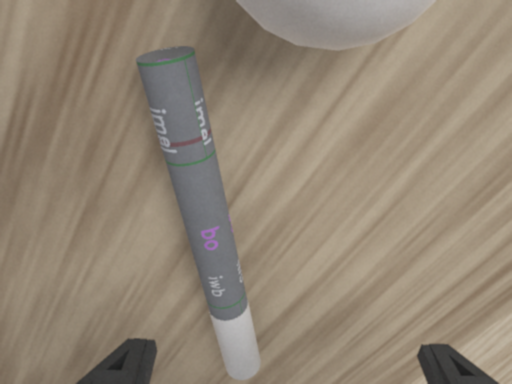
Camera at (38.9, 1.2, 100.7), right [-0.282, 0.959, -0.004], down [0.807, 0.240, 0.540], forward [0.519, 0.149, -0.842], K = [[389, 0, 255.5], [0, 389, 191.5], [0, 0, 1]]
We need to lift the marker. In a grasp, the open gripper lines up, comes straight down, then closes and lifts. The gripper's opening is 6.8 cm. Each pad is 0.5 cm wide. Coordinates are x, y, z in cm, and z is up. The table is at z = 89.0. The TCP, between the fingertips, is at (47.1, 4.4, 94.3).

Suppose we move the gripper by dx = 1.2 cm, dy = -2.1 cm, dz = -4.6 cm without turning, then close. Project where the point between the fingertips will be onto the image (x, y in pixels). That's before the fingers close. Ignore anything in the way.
(215, 247)

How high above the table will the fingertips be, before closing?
0.8 cm

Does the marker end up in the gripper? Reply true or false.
true

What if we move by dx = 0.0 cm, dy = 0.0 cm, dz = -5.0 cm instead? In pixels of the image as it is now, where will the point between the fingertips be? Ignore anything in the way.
(278, 227)

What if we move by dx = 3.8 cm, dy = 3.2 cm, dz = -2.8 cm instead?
(330, 358)

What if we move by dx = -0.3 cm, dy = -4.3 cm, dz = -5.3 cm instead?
(165, 188)

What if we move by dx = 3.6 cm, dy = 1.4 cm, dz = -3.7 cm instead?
(285, 324)

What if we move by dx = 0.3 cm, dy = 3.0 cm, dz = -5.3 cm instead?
(348, 246)

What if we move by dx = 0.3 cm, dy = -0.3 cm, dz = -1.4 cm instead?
(271, 309)
